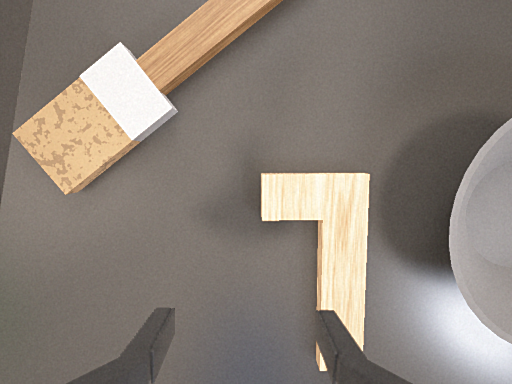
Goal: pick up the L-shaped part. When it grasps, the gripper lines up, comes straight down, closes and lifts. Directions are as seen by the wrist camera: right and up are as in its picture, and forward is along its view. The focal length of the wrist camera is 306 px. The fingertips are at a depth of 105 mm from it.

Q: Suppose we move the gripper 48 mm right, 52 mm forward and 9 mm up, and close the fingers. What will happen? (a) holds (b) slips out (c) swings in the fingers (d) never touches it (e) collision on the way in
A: d

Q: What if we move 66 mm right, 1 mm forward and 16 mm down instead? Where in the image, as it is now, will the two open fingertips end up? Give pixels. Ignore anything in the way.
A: (366, 364) and (502, 365)

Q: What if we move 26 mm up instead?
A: (175, 245) and (315, 248)

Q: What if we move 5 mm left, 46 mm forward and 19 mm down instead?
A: (190, 319) and (287, 321)

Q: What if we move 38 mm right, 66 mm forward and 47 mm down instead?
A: (274, 356) and (360, 357)
